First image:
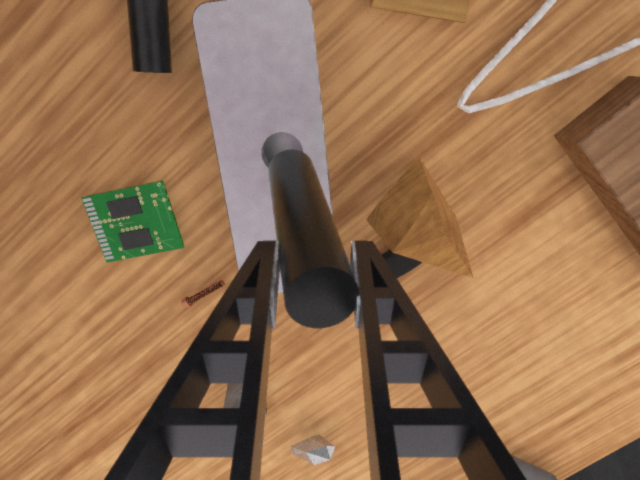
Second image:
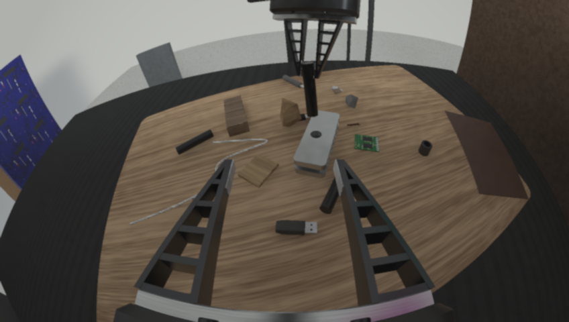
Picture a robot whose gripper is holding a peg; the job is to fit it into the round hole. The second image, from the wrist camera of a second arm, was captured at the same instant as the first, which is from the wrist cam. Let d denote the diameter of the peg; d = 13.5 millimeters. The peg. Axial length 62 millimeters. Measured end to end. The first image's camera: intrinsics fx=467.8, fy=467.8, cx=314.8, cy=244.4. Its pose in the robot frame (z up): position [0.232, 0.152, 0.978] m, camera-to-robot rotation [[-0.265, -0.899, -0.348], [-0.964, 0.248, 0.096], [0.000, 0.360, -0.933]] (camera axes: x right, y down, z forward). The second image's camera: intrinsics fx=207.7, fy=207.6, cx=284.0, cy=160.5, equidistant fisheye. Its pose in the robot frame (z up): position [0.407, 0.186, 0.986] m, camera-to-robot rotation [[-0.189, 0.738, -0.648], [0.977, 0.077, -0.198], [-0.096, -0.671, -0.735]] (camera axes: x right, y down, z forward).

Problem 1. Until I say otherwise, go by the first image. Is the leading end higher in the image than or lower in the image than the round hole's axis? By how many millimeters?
0 mm
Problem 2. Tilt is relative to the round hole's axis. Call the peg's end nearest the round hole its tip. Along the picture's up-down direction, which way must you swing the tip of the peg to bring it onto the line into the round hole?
Downward
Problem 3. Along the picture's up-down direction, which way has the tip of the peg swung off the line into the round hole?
Upward
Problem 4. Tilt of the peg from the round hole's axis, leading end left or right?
Left
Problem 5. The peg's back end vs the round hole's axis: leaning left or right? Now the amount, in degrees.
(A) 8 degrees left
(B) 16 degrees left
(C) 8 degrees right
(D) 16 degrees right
C
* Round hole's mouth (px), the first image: (282, 153)
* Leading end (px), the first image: (291, 171)
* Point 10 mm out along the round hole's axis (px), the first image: (280, 158)
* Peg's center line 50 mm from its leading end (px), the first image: (313, 261)
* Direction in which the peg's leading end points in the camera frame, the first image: [-0.13, -0.50, 0.86]
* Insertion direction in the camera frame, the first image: [0.00, -0.36, 0.93]
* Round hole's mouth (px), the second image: (316, 134)
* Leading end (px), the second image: (312, 114)
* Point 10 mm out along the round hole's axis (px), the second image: (316, 128)
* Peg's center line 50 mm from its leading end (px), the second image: (308, 73)
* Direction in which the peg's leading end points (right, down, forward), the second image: [0.14, 0.80, 0.58]
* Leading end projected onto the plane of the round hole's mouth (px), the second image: (312, 133)
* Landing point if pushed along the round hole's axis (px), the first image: (295, 153)
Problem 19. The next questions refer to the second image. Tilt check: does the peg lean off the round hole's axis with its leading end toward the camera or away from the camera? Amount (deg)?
Toward, 11 degrees
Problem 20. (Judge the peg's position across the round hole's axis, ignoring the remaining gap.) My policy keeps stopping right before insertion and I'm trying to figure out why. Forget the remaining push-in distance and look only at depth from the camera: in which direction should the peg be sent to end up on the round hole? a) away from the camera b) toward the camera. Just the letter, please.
b
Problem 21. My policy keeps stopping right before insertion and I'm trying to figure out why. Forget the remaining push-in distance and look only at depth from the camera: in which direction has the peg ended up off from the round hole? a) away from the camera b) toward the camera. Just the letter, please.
a
